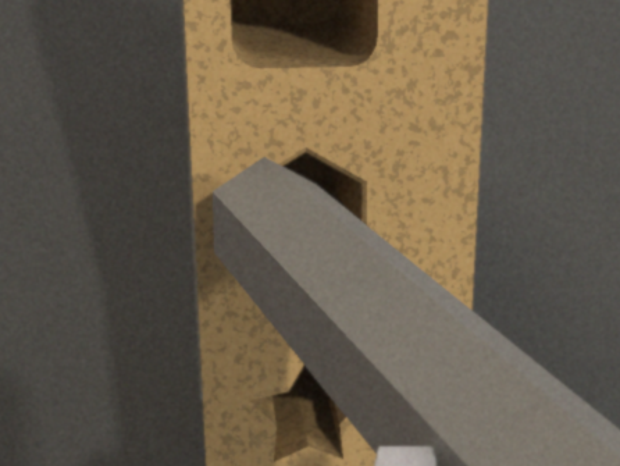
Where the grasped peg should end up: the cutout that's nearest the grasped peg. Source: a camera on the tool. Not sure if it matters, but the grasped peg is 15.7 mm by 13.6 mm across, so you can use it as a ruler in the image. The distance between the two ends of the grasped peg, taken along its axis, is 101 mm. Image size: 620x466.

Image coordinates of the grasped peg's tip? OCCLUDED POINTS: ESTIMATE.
(262, 216)

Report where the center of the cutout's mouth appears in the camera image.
(306, 218)

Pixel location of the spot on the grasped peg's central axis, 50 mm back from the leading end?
(394, 347)

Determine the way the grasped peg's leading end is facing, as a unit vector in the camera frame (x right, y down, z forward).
[-0.29, -0.45, 0.85]

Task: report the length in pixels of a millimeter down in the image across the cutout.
7.4

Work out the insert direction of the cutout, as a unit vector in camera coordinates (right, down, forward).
[-0.08, -0.45, 0.89]

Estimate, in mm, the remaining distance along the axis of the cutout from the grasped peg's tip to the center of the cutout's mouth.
Unclear when looking along the axis: about 0 to 9 mm. A side view would settle it.

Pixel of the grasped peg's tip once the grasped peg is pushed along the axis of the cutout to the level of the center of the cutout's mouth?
(260, 205)

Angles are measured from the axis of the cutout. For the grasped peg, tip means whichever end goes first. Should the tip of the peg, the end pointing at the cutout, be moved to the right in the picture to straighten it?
Yes

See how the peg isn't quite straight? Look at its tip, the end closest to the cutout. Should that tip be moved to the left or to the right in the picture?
Right

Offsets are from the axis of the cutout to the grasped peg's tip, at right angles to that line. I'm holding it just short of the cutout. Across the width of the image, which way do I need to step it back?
To the right.

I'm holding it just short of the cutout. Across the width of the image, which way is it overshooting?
To the left.

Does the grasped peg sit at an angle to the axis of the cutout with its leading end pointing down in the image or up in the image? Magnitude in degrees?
Up, 1 deg

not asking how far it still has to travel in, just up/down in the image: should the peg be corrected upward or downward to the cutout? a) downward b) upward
a

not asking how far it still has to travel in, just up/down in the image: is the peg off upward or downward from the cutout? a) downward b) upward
b
